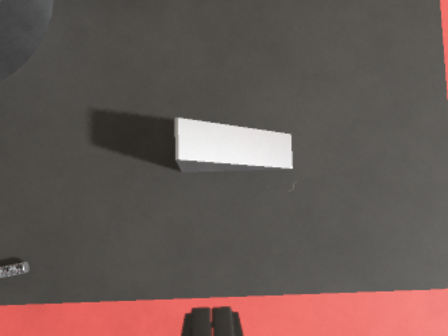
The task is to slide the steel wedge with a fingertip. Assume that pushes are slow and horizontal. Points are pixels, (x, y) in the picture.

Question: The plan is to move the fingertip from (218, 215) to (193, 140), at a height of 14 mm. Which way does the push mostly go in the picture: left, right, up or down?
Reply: up

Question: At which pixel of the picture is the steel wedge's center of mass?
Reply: (220, 149)

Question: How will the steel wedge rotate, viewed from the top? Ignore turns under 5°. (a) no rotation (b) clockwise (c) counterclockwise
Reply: b
